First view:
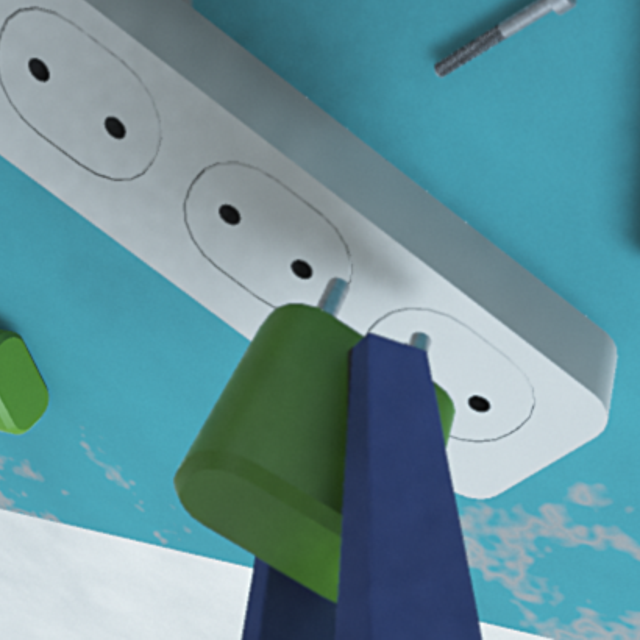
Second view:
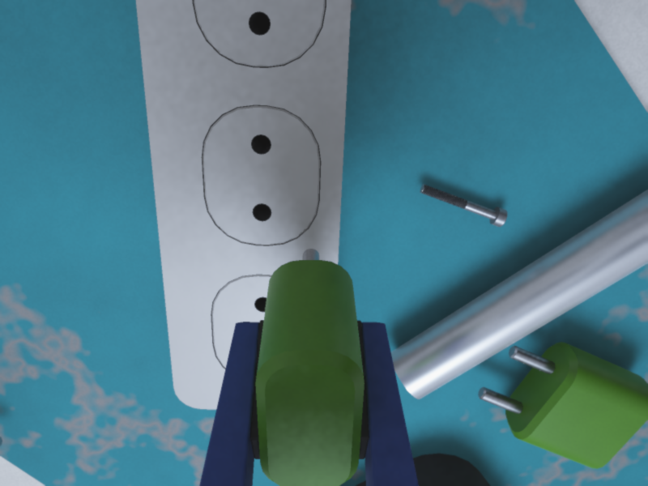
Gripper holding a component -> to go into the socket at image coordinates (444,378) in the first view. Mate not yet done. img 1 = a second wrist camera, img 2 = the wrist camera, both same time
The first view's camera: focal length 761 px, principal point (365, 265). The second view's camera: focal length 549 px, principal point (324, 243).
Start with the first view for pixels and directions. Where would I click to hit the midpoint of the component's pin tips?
(380, 311)

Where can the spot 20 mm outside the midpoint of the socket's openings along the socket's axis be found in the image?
(417, 446)

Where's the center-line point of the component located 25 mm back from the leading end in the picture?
(342, 408)

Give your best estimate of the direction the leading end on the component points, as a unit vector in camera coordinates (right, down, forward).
[0.27, -0.60, 0.75]

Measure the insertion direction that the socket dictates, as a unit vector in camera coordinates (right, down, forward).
[0.35, -0.56, 0.75]

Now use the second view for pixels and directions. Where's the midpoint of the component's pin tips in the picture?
(310, 285)

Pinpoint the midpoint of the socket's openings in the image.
(263, 331)

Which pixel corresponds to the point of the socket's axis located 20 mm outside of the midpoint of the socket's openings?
(255, 372)

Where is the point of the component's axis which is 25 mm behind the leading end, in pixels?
(310, 345)

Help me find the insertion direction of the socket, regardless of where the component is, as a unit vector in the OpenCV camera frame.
[0.00, -0.41, 0.91]

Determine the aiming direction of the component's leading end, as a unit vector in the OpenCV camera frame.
[-0.02, -0.48, 0.87]

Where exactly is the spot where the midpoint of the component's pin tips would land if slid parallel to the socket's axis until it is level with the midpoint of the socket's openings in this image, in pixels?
(311, 267)

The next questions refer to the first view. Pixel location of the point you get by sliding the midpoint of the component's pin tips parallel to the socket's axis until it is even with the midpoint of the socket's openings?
(398, 279)

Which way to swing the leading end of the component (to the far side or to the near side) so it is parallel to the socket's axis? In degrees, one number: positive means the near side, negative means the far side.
0

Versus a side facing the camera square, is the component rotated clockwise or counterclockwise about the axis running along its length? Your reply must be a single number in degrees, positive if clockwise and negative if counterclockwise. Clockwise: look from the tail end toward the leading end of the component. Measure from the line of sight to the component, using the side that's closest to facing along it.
16

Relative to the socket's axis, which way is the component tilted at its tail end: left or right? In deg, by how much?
5 deg right

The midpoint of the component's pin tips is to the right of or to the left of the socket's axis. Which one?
left

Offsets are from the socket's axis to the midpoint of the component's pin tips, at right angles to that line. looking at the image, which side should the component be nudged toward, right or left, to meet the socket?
right

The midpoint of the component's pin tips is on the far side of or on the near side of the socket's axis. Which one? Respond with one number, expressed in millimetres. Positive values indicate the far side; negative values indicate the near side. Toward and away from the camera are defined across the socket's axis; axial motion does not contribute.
-19.9

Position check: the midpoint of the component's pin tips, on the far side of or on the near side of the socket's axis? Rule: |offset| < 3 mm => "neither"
near side
